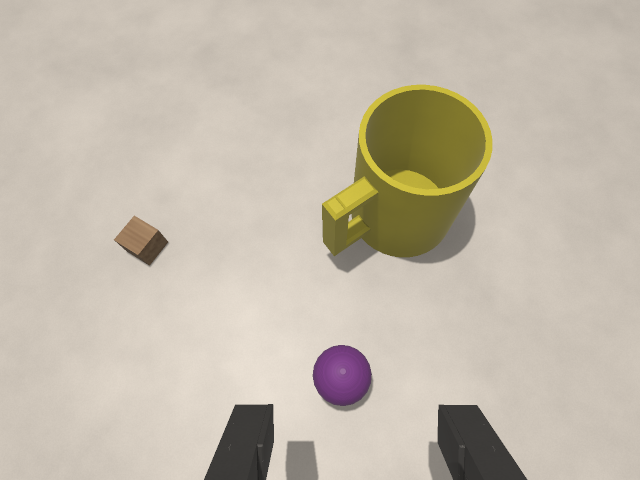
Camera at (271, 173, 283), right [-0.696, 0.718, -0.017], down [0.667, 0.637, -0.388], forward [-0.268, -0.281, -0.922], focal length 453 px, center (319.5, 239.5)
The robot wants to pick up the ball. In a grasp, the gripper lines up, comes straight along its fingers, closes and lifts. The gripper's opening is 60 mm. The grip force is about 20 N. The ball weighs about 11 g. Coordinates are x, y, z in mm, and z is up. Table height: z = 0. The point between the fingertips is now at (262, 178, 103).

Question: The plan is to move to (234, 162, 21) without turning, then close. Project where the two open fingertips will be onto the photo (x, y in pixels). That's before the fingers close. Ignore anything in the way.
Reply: (305, 365) and (412, 365)

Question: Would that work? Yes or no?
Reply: Yes

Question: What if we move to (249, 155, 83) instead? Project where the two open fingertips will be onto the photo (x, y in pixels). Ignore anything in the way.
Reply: (263, 360) and (402, 360)

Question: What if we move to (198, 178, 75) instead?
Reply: (379, 316) and (509, 316)

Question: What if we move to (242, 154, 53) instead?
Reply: (280, 356) and (400, 356)

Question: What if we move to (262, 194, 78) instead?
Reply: (306, 451) and (453, 452)

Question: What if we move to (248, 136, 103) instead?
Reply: (226, 316) and (376, 316)

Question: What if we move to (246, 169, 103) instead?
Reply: (286, 371) and (443, 371)

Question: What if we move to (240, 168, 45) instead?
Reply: (303, 374) and (422, 375)
